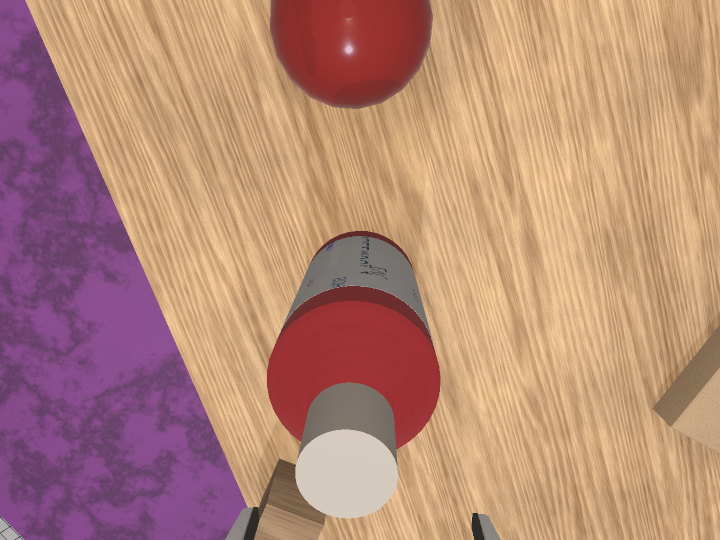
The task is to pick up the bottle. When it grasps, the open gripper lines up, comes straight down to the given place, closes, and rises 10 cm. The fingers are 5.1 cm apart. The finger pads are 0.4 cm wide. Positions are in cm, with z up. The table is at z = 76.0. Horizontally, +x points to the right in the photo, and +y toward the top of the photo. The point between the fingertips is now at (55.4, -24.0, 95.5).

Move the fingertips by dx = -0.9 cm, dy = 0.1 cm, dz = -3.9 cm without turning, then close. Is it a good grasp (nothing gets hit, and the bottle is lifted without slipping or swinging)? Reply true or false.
true
